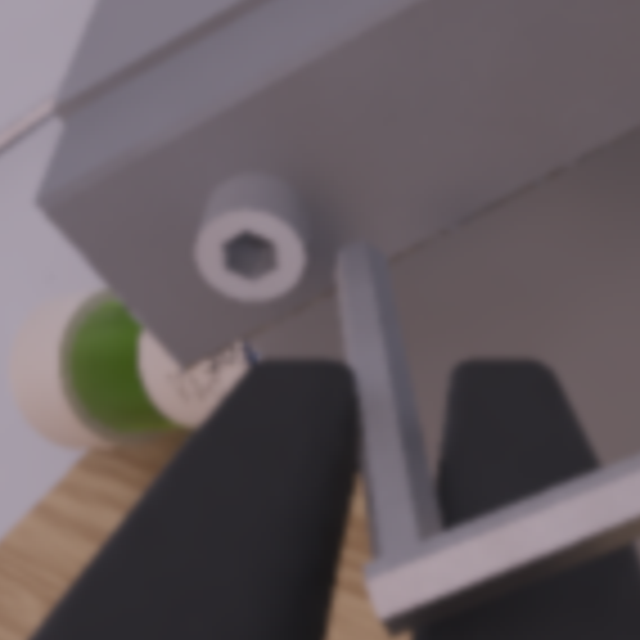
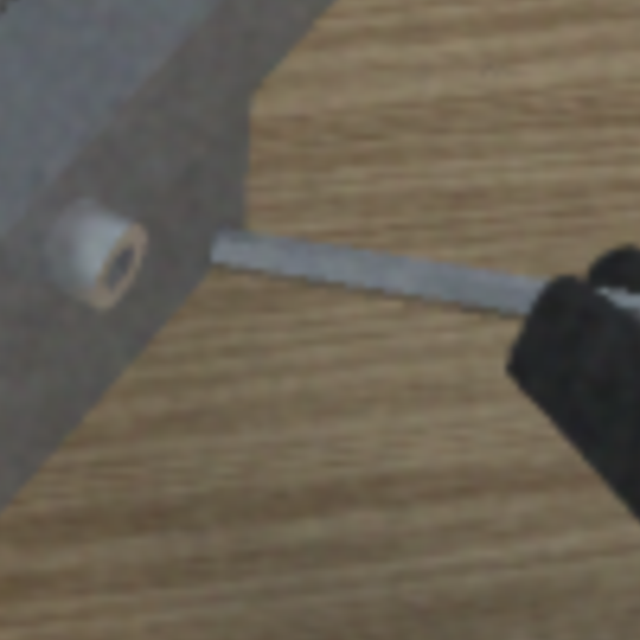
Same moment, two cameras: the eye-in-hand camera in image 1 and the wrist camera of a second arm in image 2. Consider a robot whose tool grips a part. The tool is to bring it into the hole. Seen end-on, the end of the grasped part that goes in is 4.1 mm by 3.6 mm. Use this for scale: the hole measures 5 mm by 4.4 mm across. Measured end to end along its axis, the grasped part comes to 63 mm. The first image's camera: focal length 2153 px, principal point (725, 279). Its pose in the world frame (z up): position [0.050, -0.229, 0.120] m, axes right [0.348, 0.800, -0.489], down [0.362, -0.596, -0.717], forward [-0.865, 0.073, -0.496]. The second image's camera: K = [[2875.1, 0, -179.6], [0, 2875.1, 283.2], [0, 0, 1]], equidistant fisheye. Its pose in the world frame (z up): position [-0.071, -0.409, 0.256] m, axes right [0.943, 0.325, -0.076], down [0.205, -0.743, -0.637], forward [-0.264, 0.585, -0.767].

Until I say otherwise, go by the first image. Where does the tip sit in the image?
(360, 263)
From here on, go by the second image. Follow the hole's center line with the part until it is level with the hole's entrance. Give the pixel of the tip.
(174, 227)
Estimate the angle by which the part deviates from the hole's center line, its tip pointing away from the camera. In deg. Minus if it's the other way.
-1
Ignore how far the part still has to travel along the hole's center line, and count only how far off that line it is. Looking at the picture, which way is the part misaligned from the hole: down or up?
Up
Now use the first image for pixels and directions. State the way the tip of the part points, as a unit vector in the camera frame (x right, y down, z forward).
[-0.21, -0.29, 0.94]
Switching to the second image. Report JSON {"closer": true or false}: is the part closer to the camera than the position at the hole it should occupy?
{"closer": false}
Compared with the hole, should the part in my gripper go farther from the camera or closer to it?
It should go closer to the camera.
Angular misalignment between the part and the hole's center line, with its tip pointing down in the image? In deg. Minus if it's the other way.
17
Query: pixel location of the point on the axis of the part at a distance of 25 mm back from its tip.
(474, 291)
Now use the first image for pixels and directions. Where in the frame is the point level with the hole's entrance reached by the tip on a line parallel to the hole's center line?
(365, 233)
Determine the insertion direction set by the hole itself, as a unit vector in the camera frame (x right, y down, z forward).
[-0.07, -0.54, 0.84]
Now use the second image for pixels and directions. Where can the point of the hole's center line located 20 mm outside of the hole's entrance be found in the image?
(305, 365)
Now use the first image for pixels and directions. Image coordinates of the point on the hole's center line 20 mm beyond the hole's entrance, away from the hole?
(217, 400)
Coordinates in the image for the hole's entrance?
(250, 255)
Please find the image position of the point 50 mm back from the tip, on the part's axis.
(401, 509)
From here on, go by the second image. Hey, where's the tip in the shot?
(215, 248)
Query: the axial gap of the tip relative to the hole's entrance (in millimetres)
5 mm
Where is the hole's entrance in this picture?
(120, 267)
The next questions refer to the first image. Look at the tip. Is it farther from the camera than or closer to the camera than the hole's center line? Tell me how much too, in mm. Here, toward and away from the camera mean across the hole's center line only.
Closer, 4 mm
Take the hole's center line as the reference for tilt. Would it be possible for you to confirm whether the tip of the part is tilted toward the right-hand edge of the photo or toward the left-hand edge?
It is tilted toward the left-hand edge.
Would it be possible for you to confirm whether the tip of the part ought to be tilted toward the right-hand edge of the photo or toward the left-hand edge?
It ought to be tilted toward the right-hand edge.
